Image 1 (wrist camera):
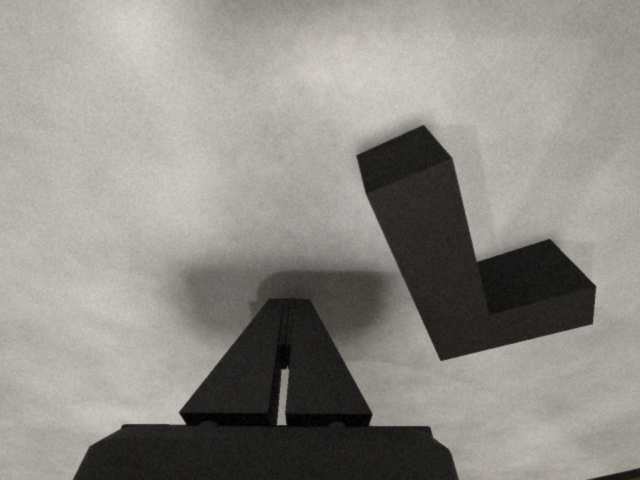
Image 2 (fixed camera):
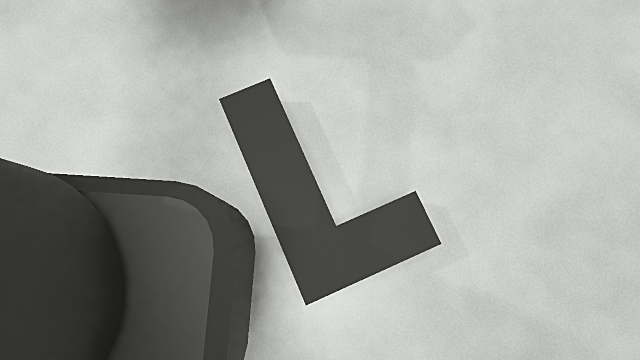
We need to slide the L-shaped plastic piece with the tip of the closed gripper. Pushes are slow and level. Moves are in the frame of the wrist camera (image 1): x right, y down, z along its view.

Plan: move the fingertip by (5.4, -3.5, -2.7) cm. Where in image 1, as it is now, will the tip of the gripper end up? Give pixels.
(434, 230)

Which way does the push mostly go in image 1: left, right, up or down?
right

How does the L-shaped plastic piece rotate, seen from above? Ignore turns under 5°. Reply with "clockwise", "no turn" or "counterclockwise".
clockwise

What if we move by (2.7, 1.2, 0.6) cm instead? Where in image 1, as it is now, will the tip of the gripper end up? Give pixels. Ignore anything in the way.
(350, 332)

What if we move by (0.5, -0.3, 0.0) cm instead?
(300, 303)

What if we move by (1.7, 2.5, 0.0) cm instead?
(327, 367)

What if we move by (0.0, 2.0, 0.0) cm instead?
(290, 354)

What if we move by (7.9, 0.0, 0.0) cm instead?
(468, 310)
